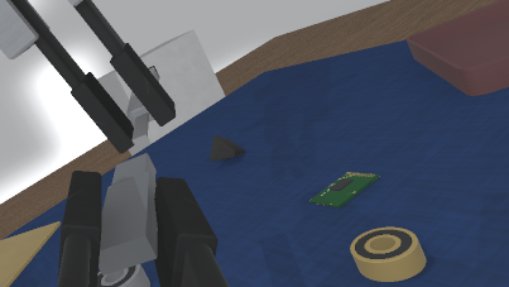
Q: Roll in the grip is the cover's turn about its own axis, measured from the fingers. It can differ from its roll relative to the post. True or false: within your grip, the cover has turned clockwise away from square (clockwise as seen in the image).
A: False
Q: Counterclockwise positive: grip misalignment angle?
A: +31.0°
